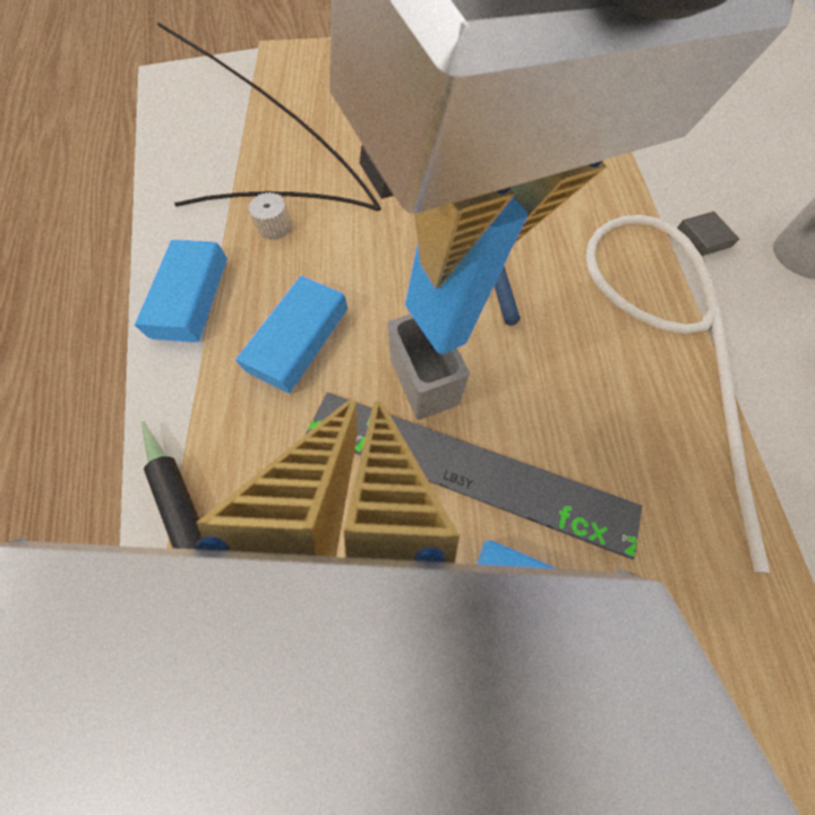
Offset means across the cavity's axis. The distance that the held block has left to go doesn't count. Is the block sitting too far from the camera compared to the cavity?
Yes
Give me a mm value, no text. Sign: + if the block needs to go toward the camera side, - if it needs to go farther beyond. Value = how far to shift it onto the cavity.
4.4
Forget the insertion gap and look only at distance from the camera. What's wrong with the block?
Too far from the camera.
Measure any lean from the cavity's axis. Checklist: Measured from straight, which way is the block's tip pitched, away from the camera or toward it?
The tip is pitched 4.5° toward the camera.
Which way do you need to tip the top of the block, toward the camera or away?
toward
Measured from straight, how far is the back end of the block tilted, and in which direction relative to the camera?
4.5°, away from the camera
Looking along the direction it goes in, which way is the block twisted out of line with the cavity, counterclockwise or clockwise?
It's twisted 8.7° counterclockwise out of line.
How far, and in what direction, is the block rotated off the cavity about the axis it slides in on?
8.7 degrees counterclockwise
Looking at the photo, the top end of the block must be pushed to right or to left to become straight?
left
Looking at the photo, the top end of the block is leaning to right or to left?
right
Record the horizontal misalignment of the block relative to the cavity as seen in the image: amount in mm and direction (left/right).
3.0 mm right
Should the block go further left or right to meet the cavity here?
left
